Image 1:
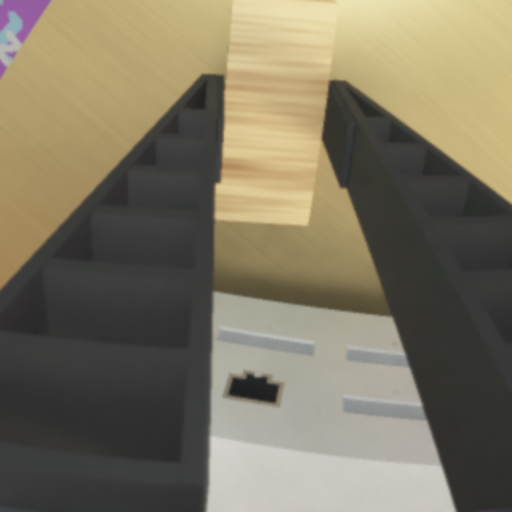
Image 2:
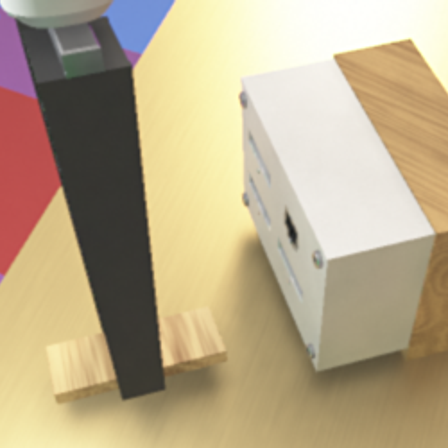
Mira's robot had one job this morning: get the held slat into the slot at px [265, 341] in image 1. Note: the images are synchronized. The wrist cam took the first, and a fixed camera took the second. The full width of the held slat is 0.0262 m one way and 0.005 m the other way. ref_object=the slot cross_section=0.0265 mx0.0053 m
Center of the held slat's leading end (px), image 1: [260, 218]
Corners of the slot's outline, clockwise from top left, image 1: [220, 327], [313, 342], [312, 354], [216, 339]
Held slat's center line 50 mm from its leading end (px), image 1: [280, 42]
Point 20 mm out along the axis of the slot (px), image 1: [274, 283]
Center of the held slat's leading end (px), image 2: [218, 333]
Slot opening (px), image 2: [289, 269]
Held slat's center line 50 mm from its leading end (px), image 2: [83, 366]
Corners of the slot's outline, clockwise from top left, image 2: [278, 238], [301, 291], [301, 301], [278, 248]
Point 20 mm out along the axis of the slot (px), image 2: [236, 282]
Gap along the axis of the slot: 29 mm
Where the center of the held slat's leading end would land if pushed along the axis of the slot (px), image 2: [294, 313]
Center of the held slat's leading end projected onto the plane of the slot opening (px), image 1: [250, 303]
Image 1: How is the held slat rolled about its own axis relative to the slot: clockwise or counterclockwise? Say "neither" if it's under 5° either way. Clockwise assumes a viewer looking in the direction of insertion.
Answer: Counterclockwise
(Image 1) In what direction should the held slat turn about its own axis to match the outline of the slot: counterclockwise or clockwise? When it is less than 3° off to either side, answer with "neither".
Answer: Clockwise
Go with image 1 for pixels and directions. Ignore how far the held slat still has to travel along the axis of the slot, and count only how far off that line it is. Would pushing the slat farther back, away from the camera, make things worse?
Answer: Yes
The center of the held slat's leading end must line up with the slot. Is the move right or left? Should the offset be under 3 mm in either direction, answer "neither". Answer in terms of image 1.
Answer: Right
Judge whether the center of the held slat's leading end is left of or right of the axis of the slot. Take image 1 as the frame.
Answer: Left
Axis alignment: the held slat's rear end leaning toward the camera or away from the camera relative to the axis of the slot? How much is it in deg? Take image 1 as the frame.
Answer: Away, 1°
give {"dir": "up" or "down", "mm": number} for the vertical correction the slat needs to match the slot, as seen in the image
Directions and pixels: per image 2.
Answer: {"dir": "up", "mm": 16}
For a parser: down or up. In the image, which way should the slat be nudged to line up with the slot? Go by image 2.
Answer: up
